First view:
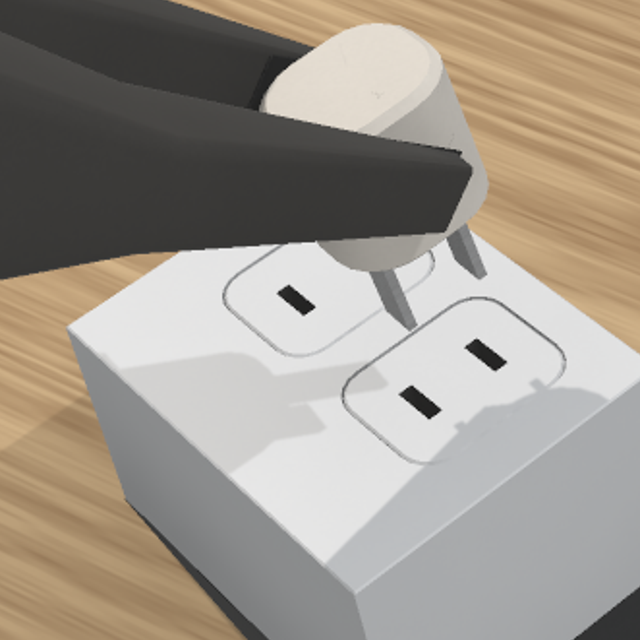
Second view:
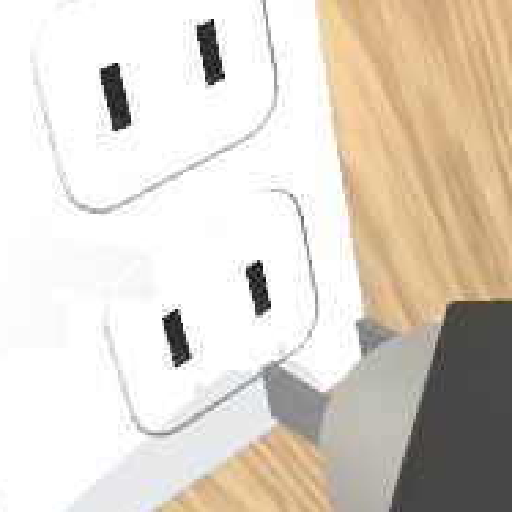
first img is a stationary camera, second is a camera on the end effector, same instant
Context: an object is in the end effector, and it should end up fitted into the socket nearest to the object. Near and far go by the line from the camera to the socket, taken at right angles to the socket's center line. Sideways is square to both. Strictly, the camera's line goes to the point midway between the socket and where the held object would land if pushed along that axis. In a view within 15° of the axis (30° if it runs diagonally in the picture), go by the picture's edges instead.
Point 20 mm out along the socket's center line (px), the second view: (331, 376)
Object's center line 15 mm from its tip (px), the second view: (402, 414)
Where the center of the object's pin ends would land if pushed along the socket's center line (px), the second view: (221, 311)

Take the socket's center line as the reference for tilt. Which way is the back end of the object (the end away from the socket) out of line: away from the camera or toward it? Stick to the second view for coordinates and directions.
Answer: Toward it
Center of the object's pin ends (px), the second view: (317, 364)
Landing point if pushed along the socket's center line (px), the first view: (456, 376)
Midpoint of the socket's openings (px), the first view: (453, 378)
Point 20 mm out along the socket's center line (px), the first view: (431, 282)

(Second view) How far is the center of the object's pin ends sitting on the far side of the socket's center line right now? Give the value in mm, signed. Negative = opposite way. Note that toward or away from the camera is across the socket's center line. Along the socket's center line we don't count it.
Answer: 0
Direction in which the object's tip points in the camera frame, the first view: [0.30, 0.76, 0.57]
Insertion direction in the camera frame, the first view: [0.17, 0.78, 0.60]
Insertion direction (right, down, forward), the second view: [-0.76, -0.24, 0.60]
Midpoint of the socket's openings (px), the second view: (218, 313)
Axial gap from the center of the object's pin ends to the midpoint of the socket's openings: 17 mm
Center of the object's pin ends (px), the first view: (437, 294)
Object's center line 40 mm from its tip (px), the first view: (351, 90)

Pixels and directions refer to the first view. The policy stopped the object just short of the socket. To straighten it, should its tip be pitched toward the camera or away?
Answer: Its tip should be pitched away from the camera.

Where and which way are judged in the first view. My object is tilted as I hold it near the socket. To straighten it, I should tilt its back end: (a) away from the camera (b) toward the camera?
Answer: b
